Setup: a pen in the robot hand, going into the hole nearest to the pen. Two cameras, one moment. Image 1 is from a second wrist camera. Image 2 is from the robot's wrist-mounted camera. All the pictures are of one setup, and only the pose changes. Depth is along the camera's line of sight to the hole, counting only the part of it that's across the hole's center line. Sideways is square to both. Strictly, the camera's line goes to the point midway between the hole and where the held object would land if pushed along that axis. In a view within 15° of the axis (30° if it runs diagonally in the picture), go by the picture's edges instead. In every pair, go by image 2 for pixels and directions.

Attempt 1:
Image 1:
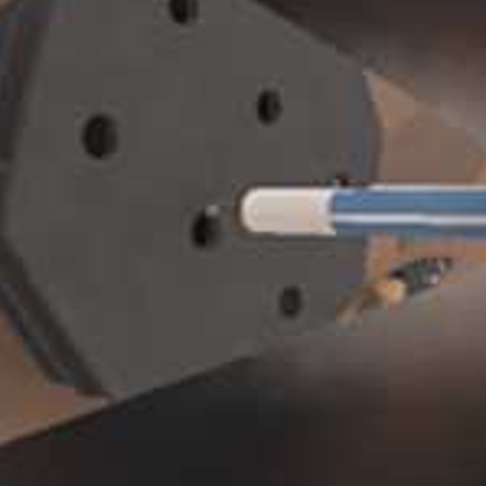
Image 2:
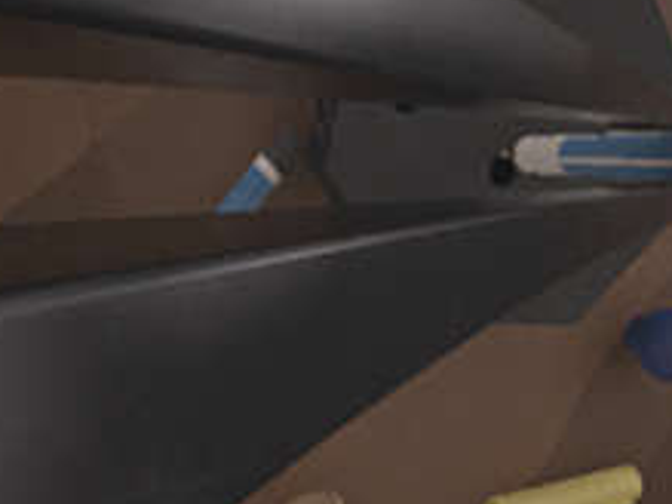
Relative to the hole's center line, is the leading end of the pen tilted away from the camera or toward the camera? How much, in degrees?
3° away
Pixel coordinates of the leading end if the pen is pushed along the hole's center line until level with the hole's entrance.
[503, 154]

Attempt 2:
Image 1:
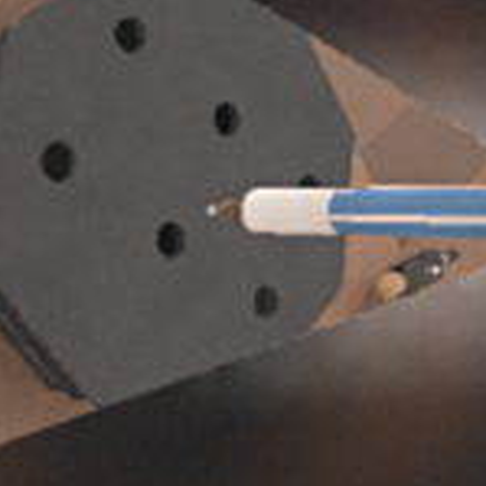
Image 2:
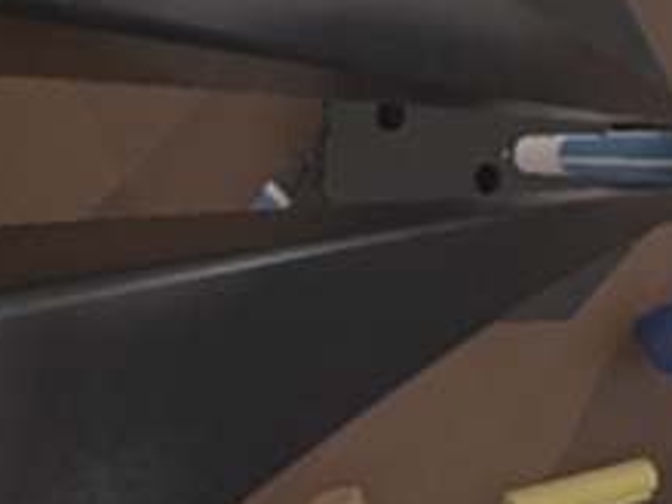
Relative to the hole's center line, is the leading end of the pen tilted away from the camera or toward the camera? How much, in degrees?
3° toward
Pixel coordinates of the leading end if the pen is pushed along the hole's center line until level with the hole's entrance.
[484, 155]

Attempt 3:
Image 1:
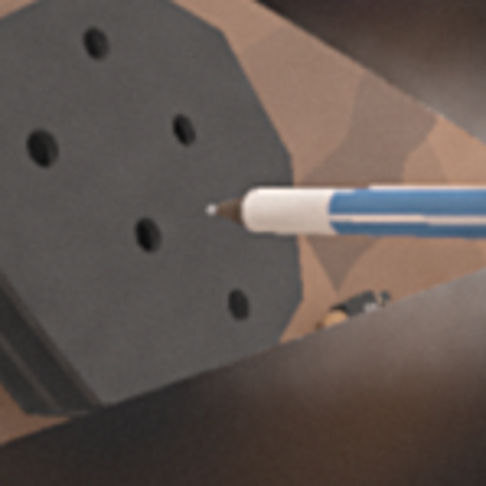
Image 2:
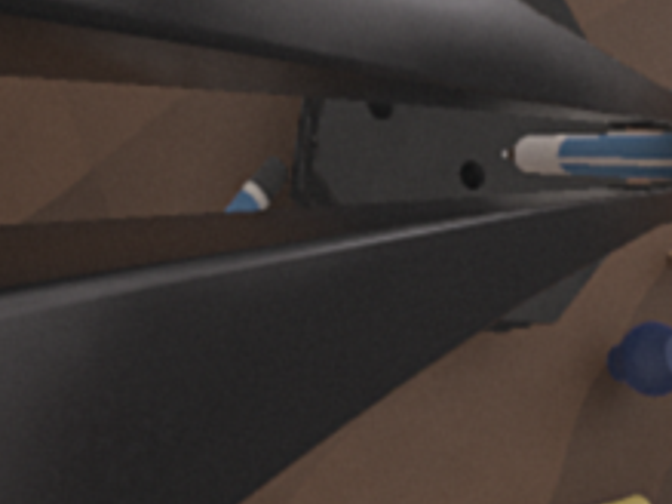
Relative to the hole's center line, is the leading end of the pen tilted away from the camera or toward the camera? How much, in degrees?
14° away
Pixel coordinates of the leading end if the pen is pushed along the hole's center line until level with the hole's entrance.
[466, 175]

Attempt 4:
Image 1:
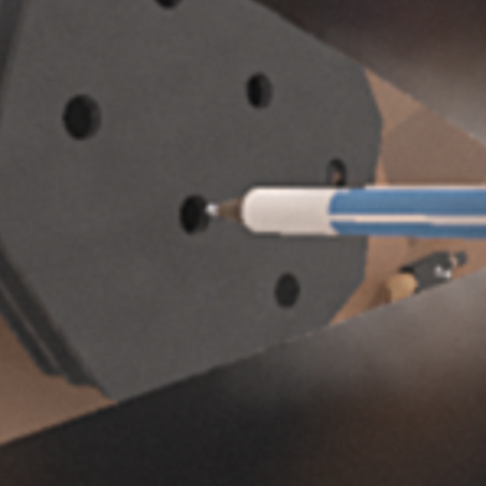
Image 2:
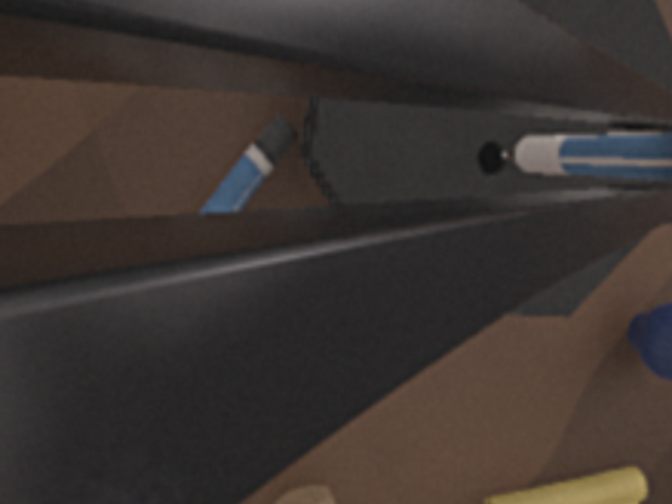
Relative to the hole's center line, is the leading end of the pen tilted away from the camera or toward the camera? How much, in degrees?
0°
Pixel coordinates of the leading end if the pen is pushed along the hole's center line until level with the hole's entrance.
[504, 154]
